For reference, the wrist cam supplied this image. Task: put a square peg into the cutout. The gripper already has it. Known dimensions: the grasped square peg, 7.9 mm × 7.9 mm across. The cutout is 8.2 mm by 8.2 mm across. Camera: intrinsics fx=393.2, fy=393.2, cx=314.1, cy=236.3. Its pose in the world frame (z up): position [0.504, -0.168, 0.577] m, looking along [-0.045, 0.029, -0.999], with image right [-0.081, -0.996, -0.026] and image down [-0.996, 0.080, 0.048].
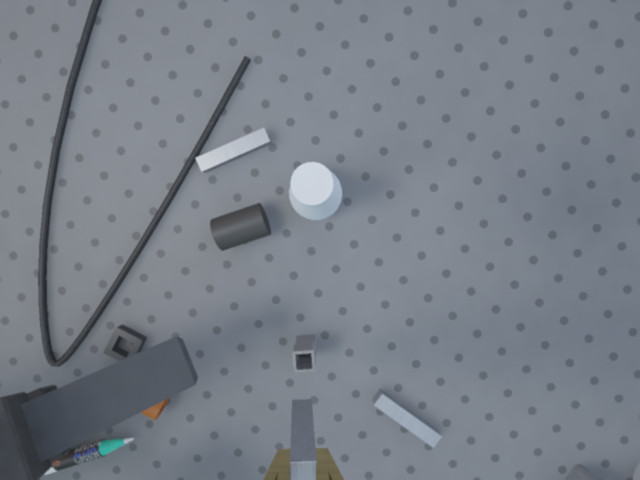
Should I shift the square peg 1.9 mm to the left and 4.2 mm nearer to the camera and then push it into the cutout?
No. Tilt the square peg's back end 4 degrees to the left, pivoting on its tip. Twist it 4 degrees anticlockwise, as seen from its back end. Then make that move, and push it straight in.
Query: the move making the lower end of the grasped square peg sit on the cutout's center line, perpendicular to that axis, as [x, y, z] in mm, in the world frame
[4.5, 1.0, 0.0]
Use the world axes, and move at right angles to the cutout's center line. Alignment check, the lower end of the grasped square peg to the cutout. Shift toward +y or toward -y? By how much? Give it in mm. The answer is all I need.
+y, 1.0 mm
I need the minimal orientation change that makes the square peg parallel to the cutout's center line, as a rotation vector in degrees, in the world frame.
[-4, 0, 0]
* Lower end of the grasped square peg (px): (302, 408)
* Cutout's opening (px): (303, 361)
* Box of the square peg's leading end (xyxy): [292, 398, 311, 418]
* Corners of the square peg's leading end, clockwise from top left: (292, 399), (311, 398), (311, 418), (292, 418)
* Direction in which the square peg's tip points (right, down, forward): [-0.04, -0.04, 1.00]
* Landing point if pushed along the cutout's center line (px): (306, 370)
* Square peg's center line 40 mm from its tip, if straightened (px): (294, 473)
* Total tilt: 4 degrees
